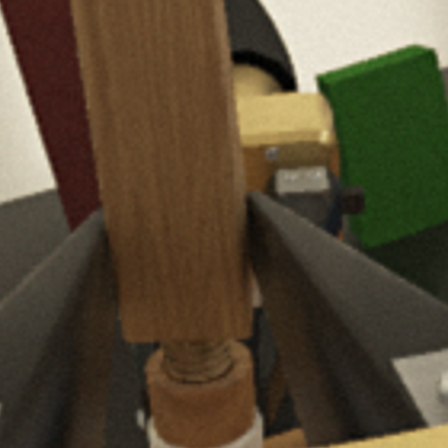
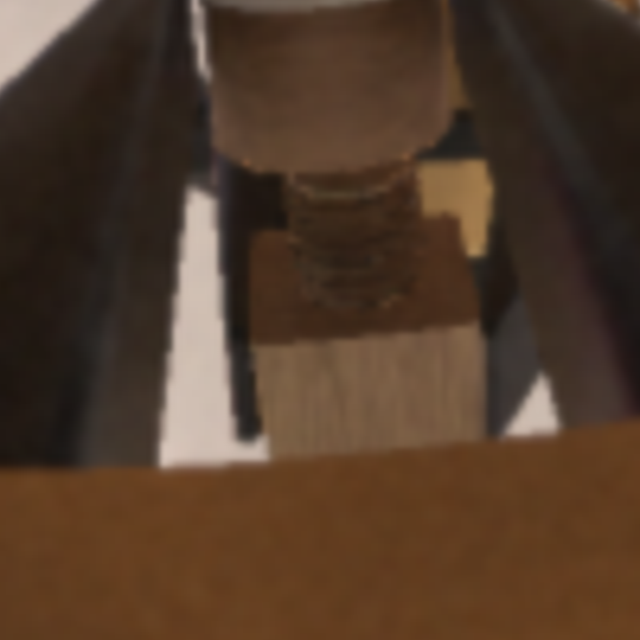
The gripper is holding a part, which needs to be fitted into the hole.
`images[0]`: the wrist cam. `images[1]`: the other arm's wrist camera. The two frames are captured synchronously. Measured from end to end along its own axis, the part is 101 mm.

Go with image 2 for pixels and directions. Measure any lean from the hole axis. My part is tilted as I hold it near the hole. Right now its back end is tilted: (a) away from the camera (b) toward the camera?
a
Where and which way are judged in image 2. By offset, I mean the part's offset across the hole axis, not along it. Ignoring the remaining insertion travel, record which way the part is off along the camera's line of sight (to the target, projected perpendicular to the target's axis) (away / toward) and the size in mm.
Away, 9.1 mm
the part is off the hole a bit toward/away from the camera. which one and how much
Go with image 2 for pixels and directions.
away, 9.1 mm
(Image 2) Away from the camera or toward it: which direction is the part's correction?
Toward the camera.
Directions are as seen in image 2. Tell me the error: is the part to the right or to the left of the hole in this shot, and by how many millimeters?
To the right, 1.6 millimeters
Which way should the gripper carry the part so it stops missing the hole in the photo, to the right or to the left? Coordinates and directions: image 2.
It should carry it to the left.
